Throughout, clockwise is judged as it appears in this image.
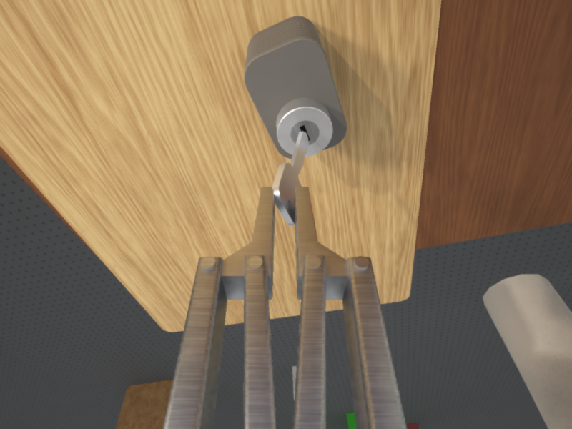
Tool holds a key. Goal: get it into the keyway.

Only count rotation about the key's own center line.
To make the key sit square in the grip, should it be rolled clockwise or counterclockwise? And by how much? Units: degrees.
Clockwise, 23°
